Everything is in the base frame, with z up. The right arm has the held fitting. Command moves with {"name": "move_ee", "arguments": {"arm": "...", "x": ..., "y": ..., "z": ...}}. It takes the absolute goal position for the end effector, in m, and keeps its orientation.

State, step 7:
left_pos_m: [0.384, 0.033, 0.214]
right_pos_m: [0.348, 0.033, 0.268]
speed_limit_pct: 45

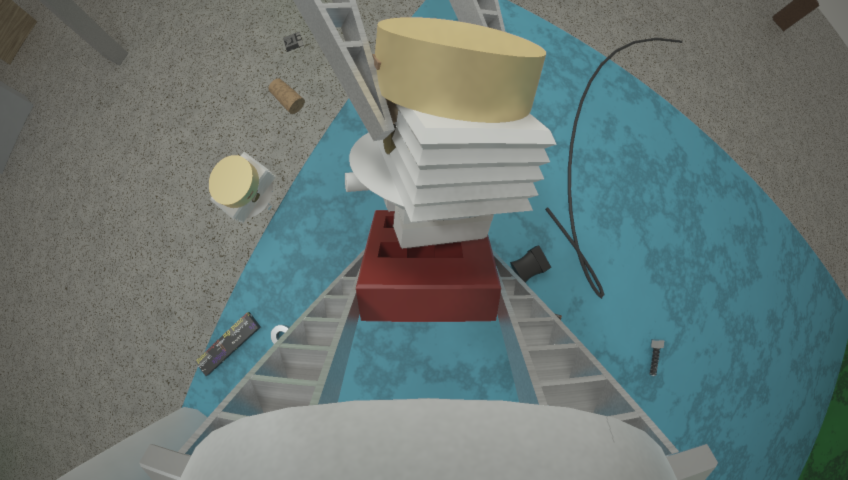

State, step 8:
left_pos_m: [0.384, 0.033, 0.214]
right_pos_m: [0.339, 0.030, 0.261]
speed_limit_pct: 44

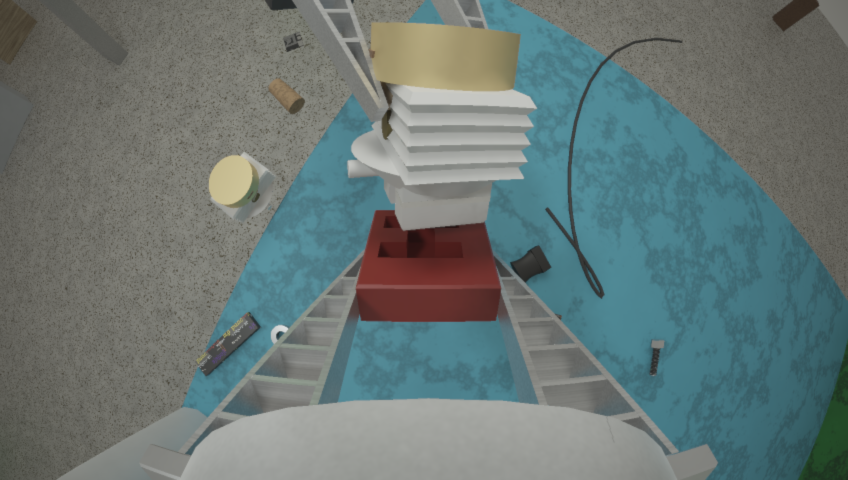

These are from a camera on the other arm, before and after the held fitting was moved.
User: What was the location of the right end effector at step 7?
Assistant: [0.348, 0.033, 0.268]

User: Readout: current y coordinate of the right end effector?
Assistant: 0.030
